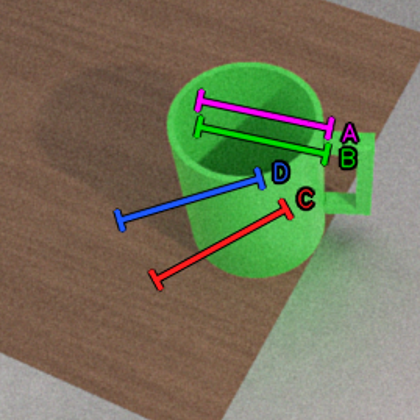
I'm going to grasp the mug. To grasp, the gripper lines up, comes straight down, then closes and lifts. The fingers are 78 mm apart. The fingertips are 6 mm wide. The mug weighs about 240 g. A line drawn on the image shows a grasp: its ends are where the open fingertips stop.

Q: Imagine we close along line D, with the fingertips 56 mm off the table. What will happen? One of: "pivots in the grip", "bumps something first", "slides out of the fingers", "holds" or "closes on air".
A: holds
